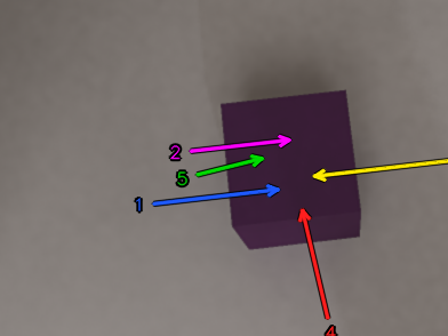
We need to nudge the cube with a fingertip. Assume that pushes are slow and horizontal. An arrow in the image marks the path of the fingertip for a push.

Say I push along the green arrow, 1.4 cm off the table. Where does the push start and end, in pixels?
From (197, 174) to (261, 158)

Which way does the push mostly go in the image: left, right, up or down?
right

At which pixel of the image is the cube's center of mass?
(294, 174)

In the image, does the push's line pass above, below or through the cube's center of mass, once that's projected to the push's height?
Above it

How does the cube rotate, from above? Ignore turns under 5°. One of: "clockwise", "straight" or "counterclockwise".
clockwise
